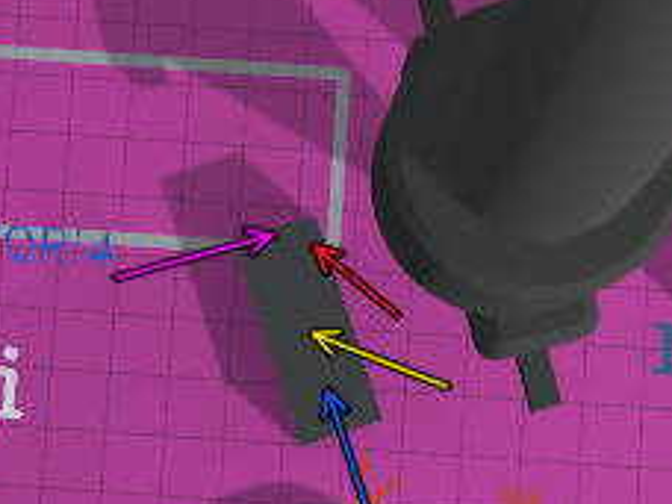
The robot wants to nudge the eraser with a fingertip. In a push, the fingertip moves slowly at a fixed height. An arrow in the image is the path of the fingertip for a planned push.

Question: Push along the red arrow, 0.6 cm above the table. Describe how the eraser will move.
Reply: It slides, and turns counterclockwise by about 15° (seen from above).
